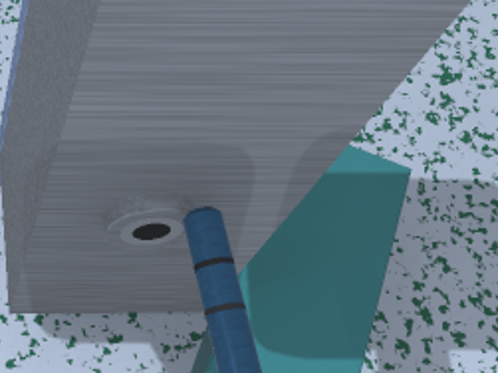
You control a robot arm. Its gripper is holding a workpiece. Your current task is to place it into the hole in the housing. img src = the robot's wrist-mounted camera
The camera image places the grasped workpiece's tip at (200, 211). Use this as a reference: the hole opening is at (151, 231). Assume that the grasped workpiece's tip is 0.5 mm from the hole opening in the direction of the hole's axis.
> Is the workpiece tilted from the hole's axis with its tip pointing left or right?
Left
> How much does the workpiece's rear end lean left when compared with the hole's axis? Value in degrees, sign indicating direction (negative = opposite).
-4
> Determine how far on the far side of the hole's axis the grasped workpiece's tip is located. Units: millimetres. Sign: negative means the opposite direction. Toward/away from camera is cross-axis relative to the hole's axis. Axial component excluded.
-5.8
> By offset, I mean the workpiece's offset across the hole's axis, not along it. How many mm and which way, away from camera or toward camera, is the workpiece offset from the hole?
5.8 mm toward the camera.
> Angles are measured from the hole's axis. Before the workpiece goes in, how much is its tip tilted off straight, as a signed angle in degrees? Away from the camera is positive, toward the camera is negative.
-9°
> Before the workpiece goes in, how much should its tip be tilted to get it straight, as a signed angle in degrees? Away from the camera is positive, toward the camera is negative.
+9°
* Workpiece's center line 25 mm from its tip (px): (237, 360)
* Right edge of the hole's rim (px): (170, 228)
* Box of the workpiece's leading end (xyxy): [187, 206, 214, 216]
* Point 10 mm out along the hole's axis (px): (159, 284)
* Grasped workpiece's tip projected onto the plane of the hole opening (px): (200, 208)
